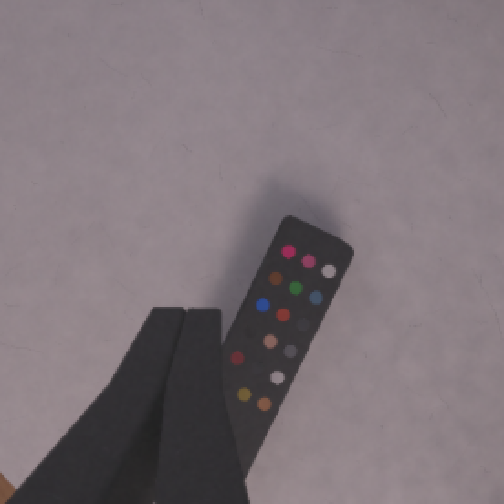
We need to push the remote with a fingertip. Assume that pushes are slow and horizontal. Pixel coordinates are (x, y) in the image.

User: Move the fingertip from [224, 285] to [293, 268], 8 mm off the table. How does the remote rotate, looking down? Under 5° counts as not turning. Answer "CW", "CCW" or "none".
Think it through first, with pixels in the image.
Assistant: In the image, it goes mostly right.
The center of mass is at [260, 354].
The push's line passes above the center of mass.
Pushing right, above the center of mass, turns it clockwise.
Answer: CW
